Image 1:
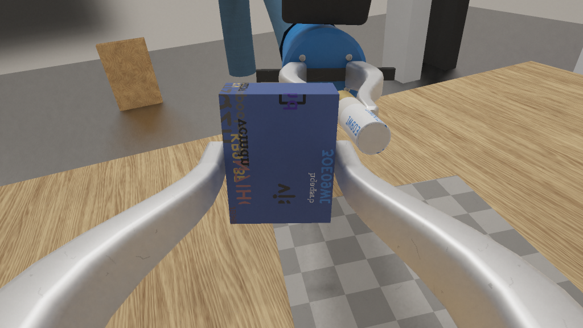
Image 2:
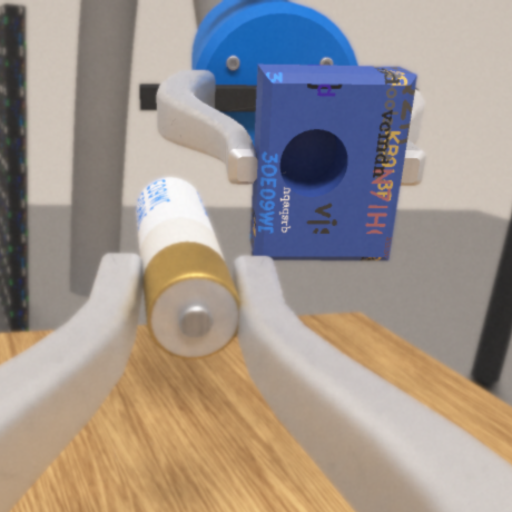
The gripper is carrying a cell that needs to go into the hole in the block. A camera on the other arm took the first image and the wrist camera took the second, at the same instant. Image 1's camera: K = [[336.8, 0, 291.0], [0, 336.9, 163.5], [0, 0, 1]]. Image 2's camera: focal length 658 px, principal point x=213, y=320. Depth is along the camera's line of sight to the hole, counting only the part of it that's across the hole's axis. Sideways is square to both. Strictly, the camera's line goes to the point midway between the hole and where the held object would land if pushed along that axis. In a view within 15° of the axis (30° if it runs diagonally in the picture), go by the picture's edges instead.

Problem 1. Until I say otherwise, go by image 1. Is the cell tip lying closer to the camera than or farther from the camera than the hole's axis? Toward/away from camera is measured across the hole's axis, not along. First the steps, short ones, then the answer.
Image 1: tip at x=374, y=138, hole at x=292, y=137
Image 2: tip at x=169, y=209, hole at x=314, y=163
Let g be the gap along the axis, d the offset away from image 1's camera, and s the offset to the right in image 1
s ≈ 27.6 mm
In image 1 it looks -3.3 mm out along the axis: 0.37 g - 0.88 d + 0.29 s = -3.3
In image 2 it looks -8.8 mm out along the axis: 0.31 g + 0.49 d - 0.81 s = -8.8
Solving: g = 14.1 mm, d = 18.8 mm
Answer: farther

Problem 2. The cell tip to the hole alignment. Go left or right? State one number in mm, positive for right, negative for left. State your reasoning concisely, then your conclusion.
Tip at x=374, y=138, hole at x=292, y=137
Gap along the axis ≈ 14.2 mm
Pushed straight in, it lands at x=383, y=153
Its miss has a component of 78.8 px right
Scale that way ≈ 2.86 px/mm
Offset = 78.8 / 2.86 = 27.6 mm
Answer: -27.6

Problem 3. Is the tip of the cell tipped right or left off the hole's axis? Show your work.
Tip at x=374, y=138
50 mm back along its center line: x=340, y=103
If it were straight, that would be at x=350, y=103
The difference has a component of 9.5 px left
At about 1.93 px/mm, that's 9.5 / 1.93 = 4.9 mm
Its tail end leans asin(4.9 / 50) = 6° that way, so its tip points right
Answer: right

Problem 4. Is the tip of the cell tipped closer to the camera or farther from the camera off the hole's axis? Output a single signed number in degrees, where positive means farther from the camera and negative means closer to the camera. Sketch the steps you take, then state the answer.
Tip at x=374, y=138
50 mm back along its center line: x=340, y=103
If it were straight, that would be at x=350, y=103
The difference has a component of 3.8 px closer to the camera
At about 1.8 px/mm, that's 3.8 / 1.8 = 2.1 mm
Its tail end leans asin(2.1 / 50) = 2° that way, so its tip points farther from the camera
Answer: +2
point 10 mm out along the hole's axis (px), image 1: x=292, y=127
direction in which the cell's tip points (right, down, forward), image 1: [0.13, 0.44, -0.89]
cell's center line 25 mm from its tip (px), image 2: x=179, y=254
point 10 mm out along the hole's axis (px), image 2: x=321, y=176
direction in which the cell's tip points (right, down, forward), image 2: [-0.13, -0.47, 0.87]
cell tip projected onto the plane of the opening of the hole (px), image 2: x=171, y=190
